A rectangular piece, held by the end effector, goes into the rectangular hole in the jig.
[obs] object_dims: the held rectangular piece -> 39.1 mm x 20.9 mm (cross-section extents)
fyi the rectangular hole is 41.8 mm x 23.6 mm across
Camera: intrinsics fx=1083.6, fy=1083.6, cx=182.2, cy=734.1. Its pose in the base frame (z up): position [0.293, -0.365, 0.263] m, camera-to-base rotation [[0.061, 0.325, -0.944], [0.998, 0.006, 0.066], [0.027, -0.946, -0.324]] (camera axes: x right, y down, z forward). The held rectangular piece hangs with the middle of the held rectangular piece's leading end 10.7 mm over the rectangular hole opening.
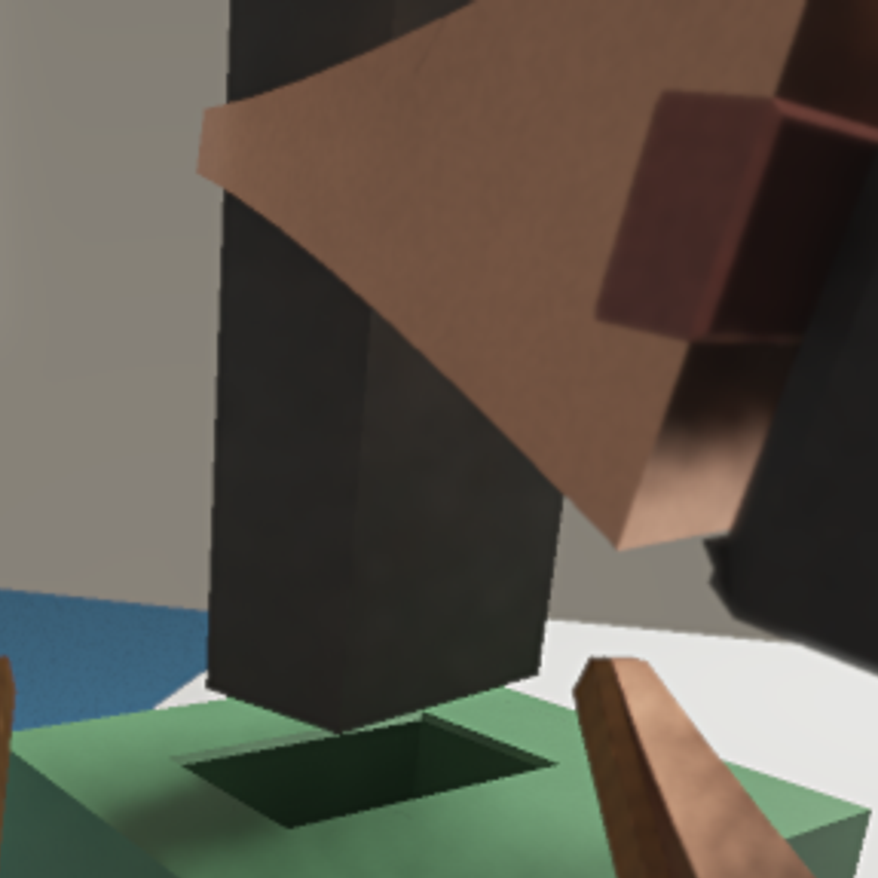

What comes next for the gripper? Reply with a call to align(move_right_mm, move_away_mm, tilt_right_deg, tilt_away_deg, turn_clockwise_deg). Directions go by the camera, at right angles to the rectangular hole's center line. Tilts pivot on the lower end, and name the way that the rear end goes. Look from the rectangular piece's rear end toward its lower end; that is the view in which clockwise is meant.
align(-0.8, 0.7, 0, 0, 10)

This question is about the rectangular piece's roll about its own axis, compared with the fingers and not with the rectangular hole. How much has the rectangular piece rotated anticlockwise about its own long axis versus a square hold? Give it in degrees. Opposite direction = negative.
3

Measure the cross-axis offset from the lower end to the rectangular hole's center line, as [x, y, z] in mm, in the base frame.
[-0.8, -0.6, 0.0]

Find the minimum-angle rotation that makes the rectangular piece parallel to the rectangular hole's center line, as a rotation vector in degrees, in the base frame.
[0, 0, 0]

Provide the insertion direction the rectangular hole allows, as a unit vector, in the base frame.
[0.00, 0.00, -1.00]

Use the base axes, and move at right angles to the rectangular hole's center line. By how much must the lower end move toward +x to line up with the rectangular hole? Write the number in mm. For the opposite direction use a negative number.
-0.8

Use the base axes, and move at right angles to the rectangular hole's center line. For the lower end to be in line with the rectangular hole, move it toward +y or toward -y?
-y
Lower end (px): (378, 682)
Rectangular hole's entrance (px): (365, 760)
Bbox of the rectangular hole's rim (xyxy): [177, 713, 549, 824]
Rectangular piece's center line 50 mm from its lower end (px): (417, 242)
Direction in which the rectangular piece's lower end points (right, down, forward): [-0.03, 0.95, 0.32]
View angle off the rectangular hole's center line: 70°
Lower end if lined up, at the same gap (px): (372, 680)
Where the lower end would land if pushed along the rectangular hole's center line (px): (371, 763)
